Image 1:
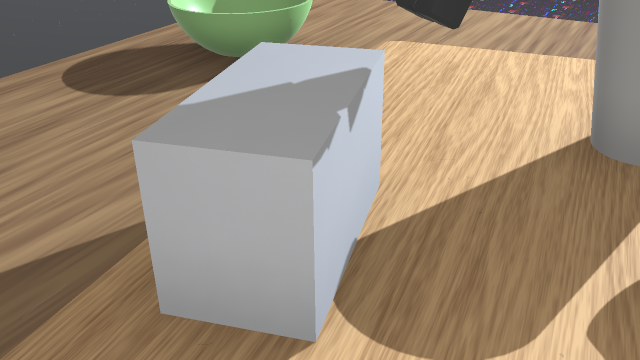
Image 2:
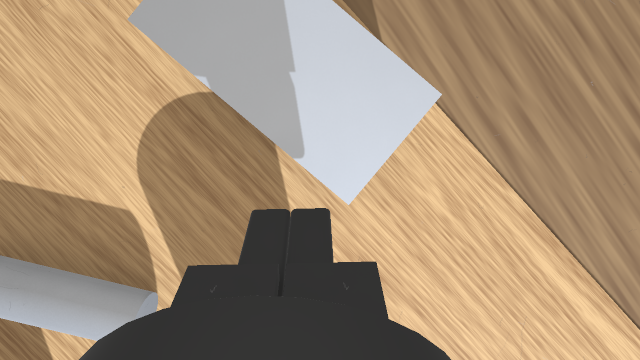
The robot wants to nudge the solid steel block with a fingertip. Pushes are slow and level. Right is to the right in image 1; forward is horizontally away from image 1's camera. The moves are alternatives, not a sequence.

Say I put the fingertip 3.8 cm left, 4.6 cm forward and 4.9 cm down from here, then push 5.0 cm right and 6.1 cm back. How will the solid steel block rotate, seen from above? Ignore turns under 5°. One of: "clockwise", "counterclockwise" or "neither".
clockwise

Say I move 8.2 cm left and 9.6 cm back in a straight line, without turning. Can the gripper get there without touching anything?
Yes.
